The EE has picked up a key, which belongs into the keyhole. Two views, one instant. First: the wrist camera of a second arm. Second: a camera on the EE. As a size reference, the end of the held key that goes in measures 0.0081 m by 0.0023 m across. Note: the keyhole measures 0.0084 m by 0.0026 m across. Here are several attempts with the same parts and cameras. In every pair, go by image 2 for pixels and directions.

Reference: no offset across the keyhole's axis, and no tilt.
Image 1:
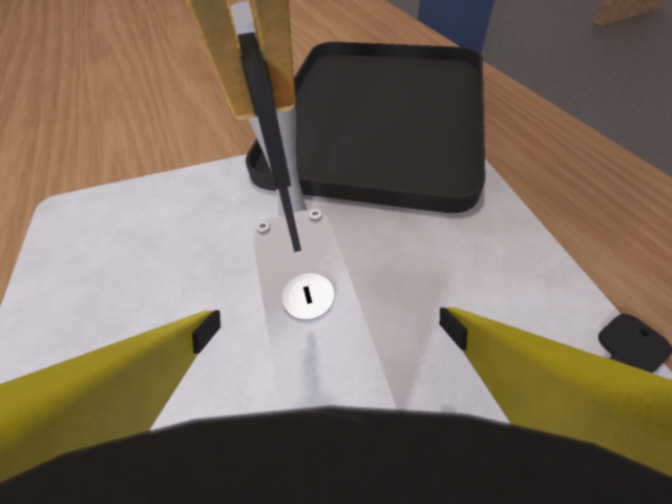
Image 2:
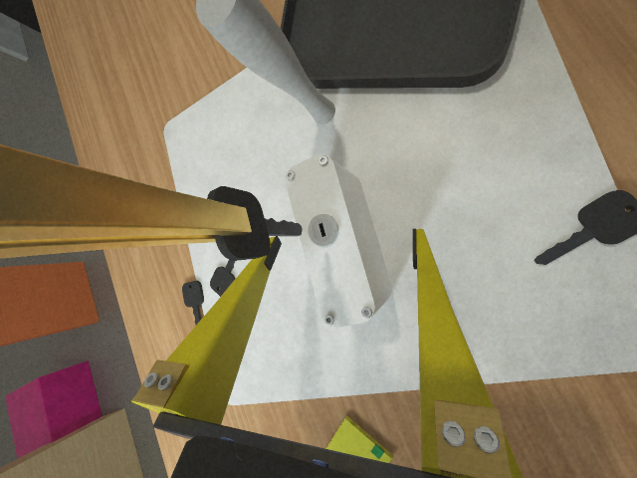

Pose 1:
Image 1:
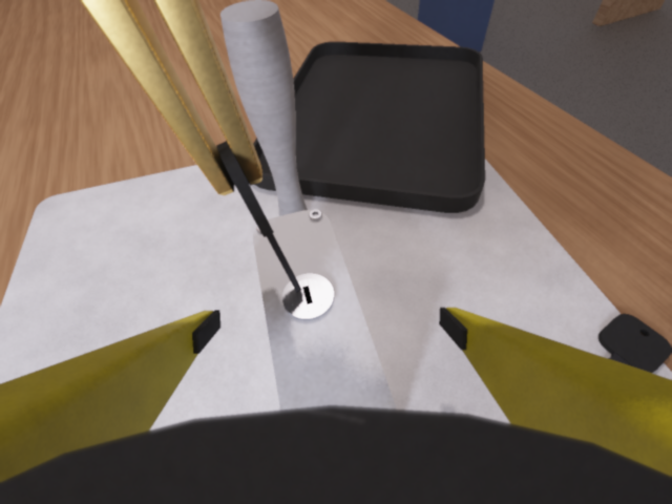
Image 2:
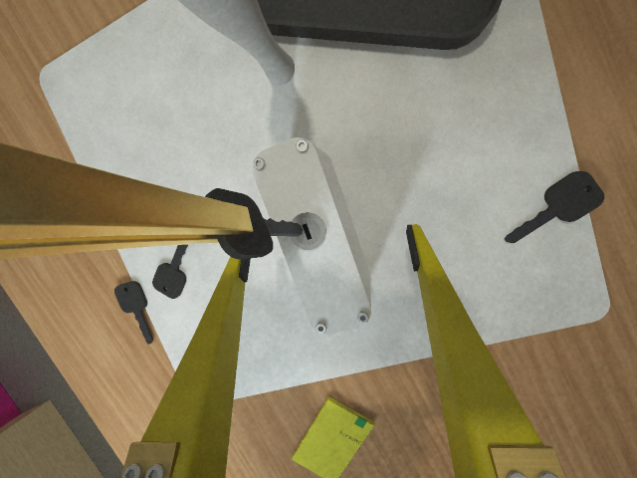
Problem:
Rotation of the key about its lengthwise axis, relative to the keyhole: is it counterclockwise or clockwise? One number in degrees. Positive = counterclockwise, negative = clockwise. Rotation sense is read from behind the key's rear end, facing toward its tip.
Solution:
10
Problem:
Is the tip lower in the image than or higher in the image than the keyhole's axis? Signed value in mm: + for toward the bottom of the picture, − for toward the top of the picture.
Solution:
-2
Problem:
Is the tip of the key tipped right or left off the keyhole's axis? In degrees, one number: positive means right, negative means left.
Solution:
15
